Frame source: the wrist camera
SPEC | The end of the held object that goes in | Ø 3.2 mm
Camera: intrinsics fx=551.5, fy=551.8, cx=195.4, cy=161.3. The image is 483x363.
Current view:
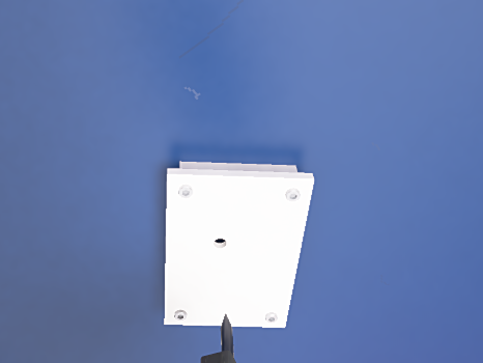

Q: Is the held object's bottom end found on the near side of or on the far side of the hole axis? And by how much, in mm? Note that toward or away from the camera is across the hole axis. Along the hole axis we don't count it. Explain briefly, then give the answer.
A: Leading end at (225, 313), hole at (220, 244)
Gap along the axis ≈ 26.9 mm
Pushed straight in, it lands at (221, 247)
Its miss has a component of 2.5 px to the far side
Scale that way ≈ 2.4 px/mm
Offset = 2.5 / 2.4 = 1.0 mm
Final answer: far side, 1.0 mm
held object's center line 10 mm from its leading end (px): (227, 344)
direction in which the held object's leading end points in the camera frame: [0.01, -0.56, 0.83]
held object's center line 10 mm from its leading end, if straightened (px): (227, 344)
